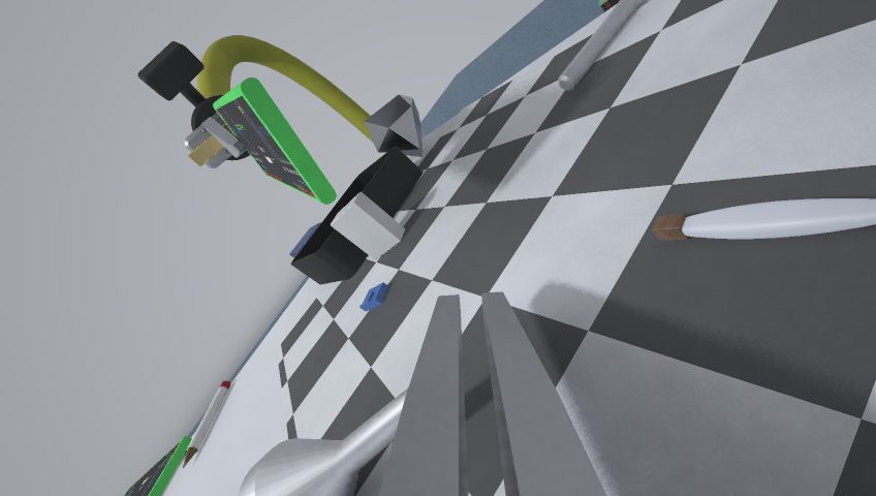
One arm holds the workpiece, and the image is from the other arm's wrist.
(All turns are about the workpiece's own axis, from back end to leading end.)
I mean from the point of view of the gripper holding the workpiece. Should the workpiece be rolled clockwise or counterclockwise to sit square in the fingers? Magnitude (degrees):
8° clockwise
